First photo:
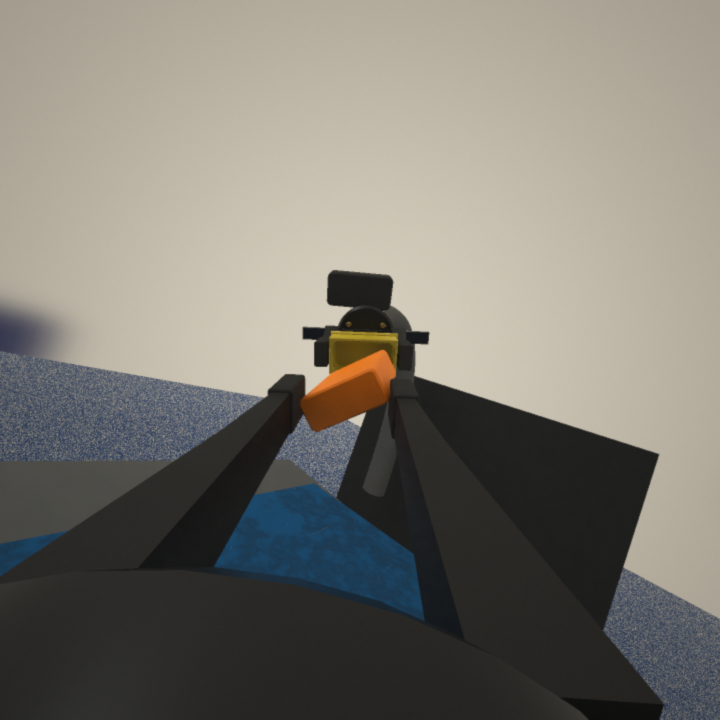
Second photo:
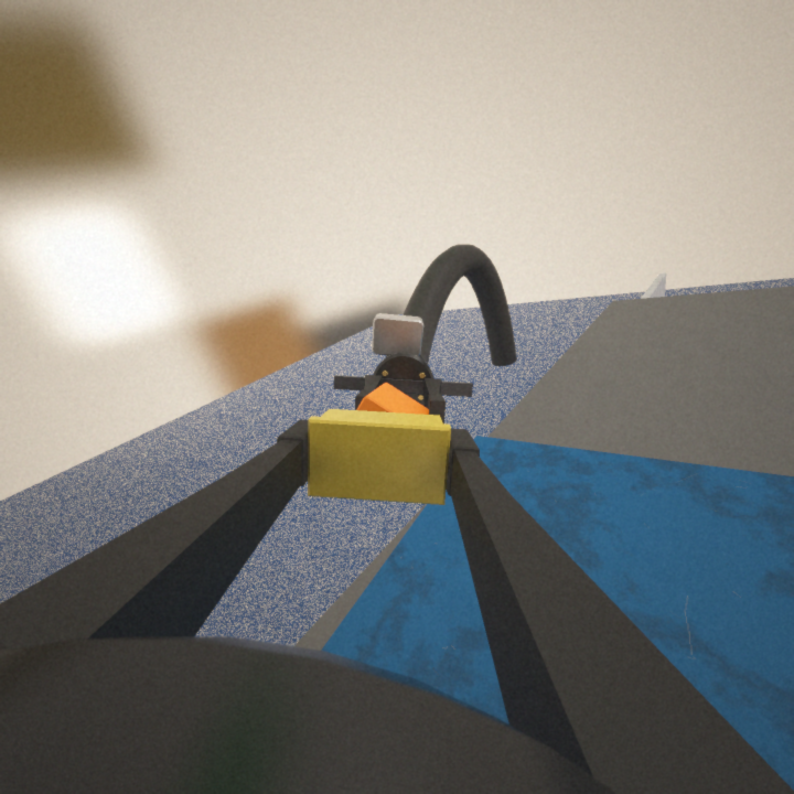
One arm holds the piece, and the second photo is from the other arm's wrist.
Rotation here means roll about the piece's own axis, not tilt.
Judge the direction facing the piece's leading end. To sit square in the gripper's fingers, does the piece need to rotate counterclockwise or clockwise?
counterclockwise

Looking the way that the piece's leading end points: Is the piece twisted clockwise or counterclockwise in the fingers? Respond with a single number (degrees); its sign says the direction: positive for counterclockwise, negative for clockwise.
28

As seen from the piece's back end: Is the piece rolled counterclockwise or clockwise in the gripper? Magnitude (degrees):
counterclockwise, 28°
